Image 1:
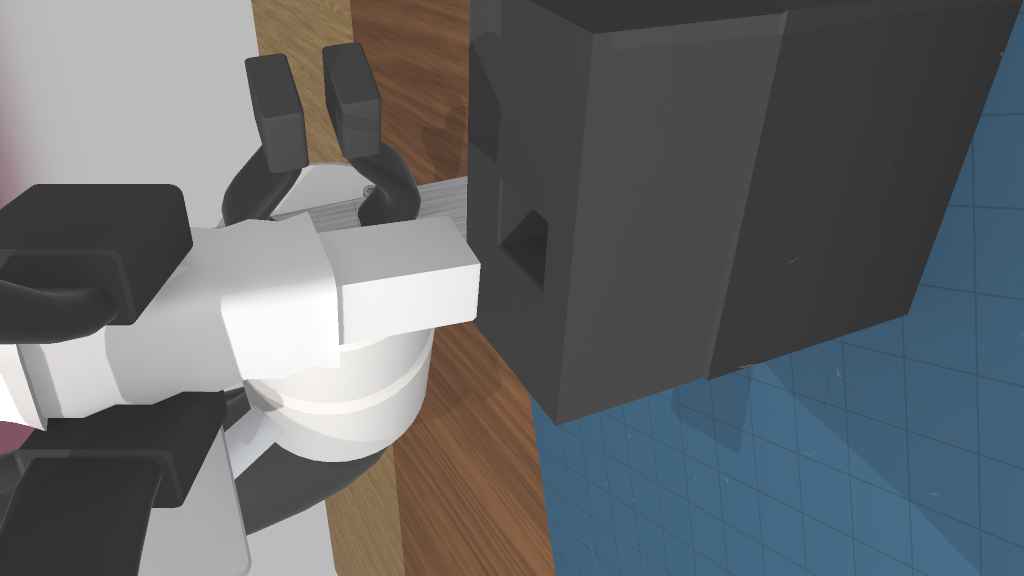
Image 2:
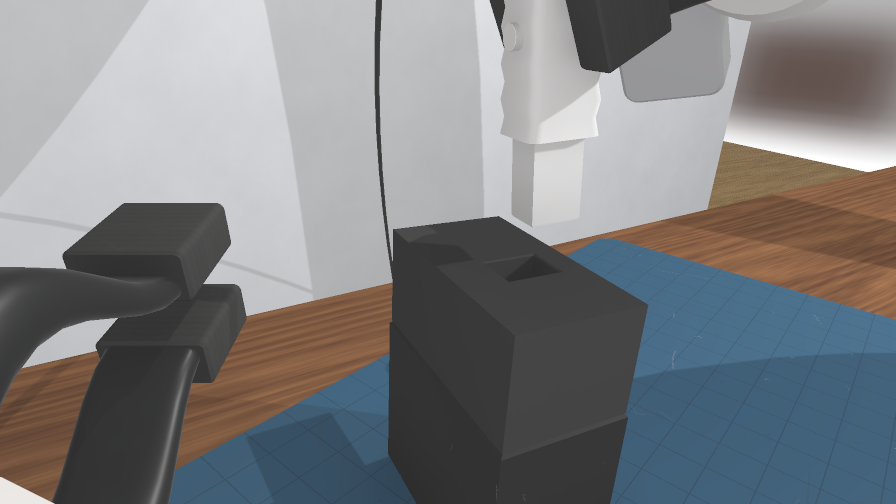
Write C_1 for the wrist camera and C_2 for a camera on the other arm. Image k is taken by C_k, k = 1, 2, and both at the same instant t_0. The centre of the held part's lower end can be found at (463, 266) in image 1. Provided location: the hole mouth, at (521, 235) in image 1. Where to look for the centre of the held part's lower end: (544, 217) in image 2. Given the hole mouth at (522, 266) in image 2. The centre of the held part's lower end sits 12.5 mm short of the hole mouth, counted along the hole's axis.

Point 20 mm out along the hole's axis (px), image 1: (402, 260)
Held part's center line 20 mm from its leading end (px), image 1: (328, 287)
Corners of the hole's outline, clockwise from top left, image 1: (500, 181), (546, 223), (541, 290), (498, 244)
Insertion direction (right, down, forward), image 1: [0.89, -0.22, 0.41]
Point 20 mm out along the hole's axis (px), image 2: (530, 190)
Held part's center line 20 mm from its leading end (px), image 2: (548, 137)
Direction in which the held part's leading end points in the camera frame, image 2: [0.03, 0.92, 0.39]
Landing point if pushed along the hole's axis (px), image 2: (539, 263)
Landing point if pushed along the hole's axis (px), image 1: (537, 249)
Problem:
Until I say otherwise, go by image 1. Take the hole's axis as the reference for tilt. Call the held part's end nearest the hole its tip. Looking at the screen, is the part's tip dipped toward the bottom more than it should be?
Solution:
Yes
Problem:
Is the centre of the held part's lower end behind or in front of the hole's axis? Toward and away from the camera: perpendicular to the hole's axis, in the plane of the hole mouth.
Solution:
In front
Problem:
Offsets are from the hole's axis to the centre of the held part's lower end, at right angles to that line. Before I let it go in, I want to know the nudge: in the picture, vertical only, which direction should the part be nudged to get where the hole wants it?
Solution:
Up
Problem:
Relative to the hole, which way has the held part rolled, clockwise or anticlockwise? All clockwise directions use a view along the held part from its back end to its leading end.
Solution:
Clockwise
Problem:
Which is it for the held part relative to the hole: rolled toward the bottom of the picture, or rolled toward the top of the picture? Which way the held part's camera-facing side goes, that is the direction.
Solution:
Down
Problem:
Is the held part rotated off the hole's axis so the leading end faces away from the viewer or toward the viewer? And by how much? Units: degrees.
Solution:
3° toward
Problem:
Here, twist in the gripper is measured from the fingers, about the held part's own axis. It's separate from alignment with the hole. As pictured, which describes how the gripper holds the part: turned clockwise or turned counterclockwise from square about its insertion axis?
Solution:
It's held turned clockwise from square.
